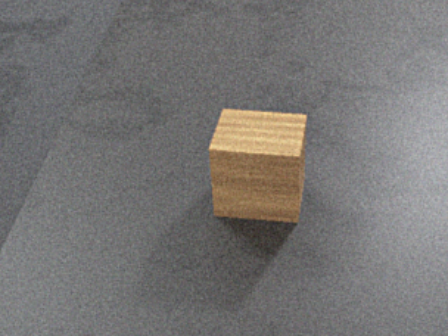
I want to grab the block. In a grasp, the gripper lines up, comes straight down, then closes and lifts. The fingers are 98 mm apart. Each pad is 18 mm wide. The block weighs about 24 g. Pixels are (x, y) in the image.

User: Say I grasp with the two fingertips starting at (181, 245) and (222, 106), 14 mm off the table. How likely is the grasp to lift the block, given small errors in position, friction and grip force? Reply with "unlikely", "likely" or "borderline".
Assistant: borderline
